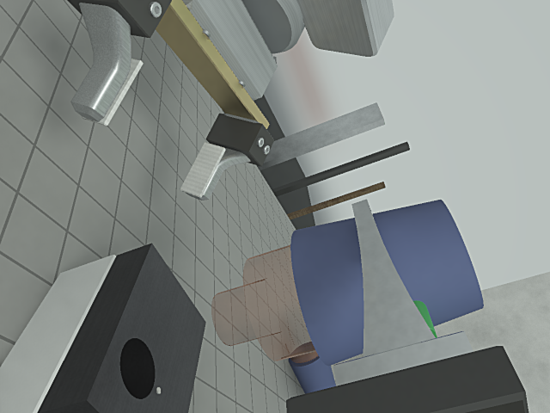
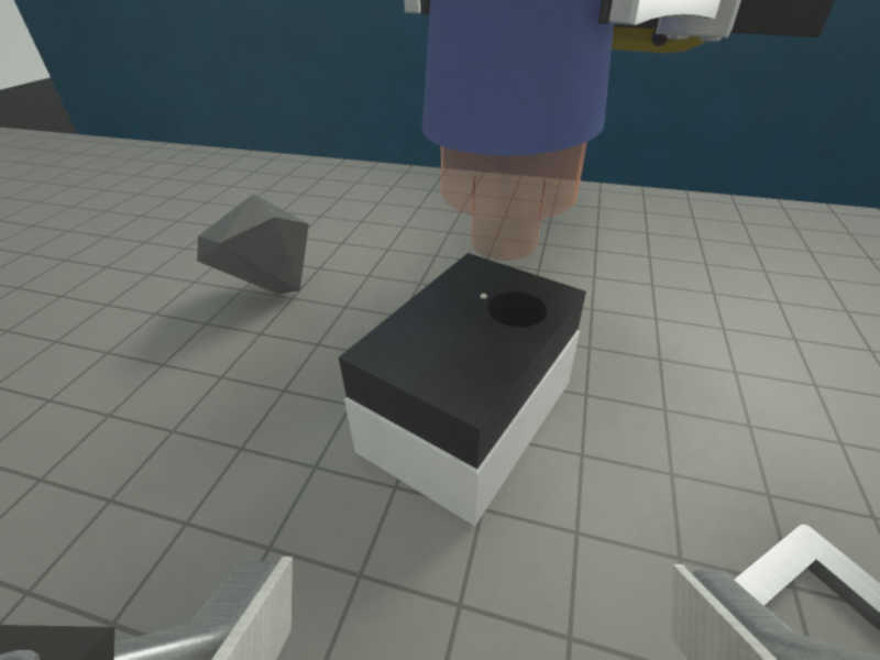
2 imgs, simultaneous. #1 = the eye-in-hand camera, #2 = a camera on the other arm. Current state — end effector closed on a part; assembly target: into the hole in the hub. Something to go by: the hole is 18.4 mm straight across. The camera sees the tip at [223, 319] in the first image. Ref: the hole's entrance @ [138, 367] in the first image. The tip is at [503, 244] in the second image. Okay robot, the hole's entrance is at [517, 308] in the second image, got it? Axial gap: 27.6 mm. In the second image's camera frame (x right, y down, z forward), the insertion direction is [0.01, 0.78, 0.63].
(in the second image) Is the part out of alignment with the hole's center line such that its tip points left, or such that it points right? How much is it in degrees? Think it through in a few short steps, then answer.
Tip at [503, 244]
50 mm back along its center line: [522, 18]
If it were straight, that would be at [521, 18]
The difference has a component of 0.7 px right
At about 5.15 px/mm, that's 0.7 / 5.15 = 0.1 mm
Its rear end leans asin(0.1 / 50) = 0° that way
Answer: 0°
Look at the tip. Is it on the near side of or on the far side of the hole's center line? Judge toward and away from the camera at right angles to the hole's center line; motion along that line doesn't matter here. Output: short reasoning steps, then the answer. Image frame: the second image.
The second image: tip at [503, 244], hole at [517, 308]
The first image: tip at [223, 319], hole at [138, 367]
Let g be the gap along the axis, d the offset away from the second image's camera, and s the offset to the right in the second image
s ≈ -5.3 mm
In the second image it looks 16.3 mm out along the axis: 0.8 g + 0.59 d + 0.01 s = 16.3
In the first image it looks -7.2 mm across the axis (down is positive): 0.93 d - 0.36 s = -7.2
Solving: g = 27.7 mm, d = -9.8 mm
Answer: Near side
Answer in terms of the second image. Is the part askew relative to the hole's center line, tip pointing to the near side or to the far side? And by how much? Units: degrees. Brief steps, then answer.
If it were straight, the part would be seen about 61° from end-on
It's seen about 61° from end-on
Its rear end leans 61 - 61 = 0°
Answer: 0°
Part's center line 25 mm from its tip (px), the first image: [296, 298]
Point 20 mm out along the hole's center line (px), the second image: [523, 252]
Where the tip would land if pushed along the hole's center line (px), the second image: [497, 326]
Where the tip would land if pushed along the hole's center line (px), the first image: [148, 341]
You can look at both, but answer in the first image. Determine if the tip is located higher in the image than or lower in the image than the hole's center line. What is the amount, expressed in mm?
7.0 mm higher
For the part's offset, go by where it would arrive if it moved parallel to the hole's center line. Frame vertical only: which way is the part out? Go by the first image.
Toward the top
